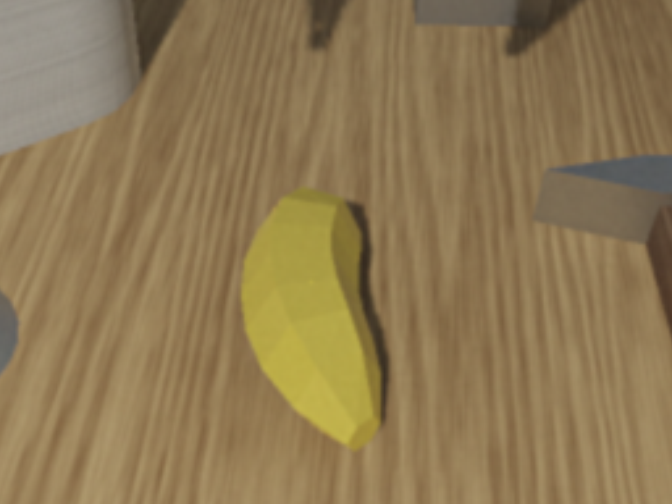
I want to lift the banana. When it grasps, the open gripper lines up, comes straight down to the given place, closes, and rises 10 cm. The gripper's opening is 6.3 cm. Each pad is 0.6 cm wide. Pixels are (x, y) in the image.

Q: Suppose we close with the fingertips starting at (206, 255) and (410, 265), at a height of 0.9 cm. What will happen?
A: It's held firmly, and lifts cleanly.
